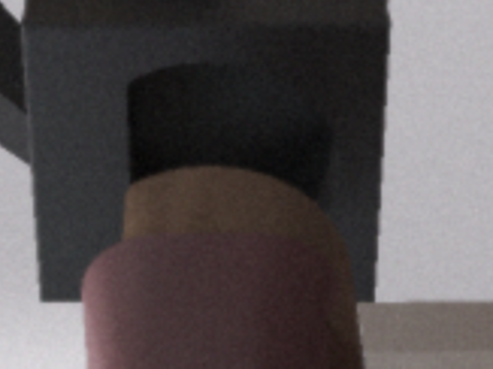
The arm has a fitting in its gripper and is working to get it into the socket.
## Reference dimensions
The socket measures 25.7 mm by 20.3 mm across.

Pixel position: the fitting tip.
x=210, y=264
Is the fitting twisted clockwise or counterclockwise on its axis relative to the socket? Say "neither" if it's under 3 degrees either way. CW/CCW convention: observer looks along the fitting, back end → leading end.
neither
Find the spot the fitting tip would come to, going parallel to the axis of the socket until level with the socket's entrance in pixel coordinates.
x=209, y=197
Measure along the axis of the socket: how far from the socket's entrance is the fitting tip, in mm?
7.4 mm
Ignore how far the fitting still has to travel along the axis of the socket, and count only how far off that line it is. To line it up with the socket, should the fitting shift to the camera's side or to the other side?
the camera's side
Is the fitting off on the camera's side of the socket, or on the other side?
the other side
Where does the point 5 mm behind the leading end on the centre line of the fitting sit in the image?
x=210, y=317
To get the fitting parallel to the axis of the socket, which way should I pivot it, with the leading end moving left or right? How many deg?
0 degrees
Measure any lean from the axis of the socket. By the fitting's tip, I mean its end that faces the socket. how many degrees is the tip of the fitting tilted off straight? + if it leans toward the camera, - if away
+4°
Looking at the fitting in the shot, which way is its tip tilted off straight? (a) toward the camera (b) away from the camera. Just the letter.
a
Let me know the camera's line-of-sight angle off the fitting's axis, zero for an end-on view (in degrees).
52 degrees
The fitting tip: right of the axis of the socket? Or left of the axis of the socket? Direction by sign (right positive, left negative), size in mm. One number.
0.3
